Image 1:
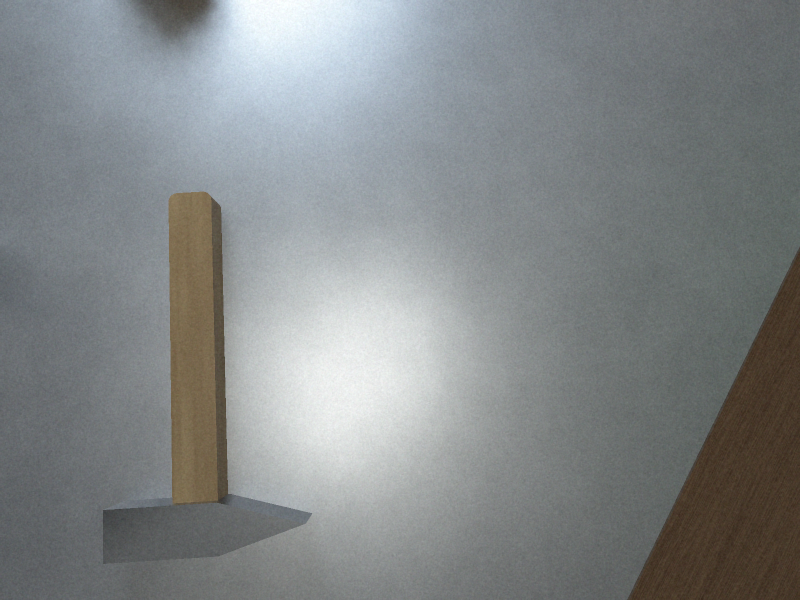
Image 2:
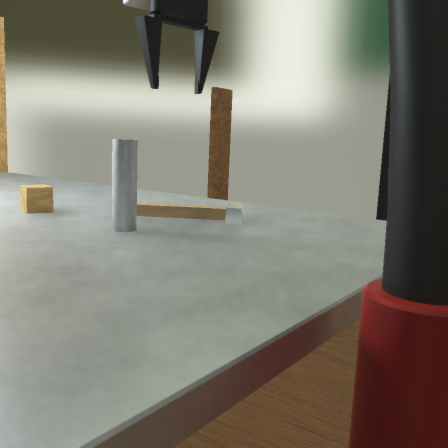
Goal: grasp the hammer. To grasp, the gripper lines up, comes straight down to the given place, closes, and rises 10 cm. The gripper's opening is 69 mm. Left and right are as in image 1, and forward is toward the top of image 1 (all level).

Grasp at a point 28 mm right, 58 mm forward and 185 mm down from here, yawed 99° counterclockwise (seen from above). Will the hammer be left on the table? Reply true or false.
true
